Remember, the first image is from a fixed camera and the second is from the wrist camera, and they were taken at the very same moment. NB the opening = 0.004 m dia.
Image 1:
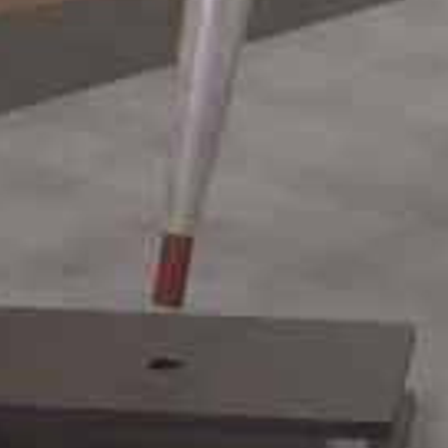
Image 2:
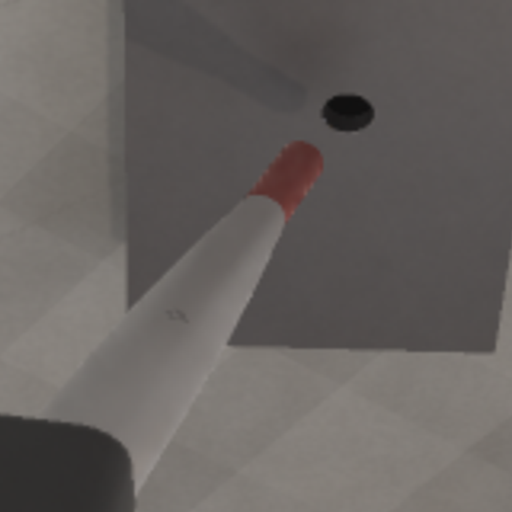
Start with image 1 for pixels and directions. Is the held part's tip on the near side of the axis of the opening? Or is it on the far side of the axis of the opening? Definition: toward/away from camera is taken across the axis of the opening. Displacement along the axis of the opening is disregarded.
Far side
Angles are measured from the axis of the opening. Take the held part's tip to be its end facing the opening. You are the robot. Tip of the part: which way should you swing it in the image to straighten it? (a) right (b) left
a
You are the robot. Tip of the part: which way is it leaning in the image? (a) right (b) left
b
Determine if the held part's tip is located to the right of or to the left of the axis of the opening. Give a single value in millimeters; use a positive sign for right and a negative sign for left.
0
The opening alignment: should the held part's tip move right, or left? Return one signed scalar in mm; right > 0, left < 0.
0
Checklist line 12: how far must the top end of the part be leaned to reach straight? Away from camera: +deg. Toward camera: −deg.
-15°
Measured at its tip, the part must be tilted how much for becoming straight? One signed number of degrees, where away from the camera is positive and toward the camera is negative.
+15°
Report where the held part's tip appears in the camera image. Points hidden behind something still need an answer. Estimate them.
(167, 306)
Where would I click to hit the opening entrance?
(165, 364)
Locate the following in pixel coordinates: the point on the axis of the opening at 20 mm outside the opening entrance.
(163, 193)
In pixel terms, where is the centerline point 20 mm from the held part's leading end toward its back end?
(196, 131)
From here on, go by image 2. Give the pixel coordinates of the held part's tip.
(302, 159)
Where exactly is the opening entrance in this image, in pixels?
(348, 113)
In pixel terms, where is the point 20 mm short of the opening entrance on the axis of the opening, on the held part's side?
(331, 289)
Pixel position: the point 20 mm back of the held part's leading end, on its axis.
(194, 307)
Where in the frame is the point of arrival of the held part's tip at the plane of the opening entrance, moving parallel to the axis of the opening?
(308, 113)
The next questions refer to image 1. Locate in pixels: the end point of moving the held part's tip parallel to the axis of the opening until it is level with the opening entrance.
(167, 354)
